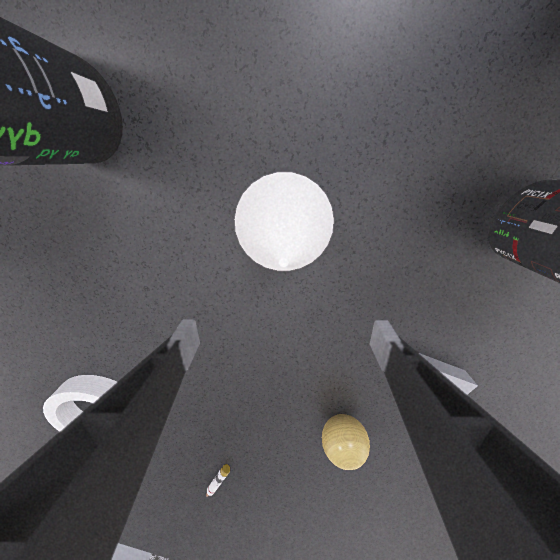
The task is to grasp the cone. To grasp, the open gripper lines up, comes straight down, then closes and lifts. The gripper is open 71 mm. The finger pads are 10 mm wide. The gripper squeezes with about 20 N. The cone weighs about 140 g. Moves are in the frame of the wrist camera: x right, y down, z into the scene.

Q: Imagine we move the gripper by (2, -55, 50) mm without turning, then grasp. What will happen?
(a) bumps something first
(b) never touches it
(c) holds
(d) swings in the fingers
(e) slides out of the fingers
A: e

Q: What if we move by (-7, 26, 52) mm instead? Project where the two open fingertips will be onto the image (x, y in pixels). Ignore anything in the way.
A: (215, 353) and (327, 354)

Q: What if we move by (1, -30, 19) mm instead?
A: (214, 263) and (359, 262)

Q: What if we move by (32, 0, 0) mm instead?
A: (276, 331) and (450, 332)
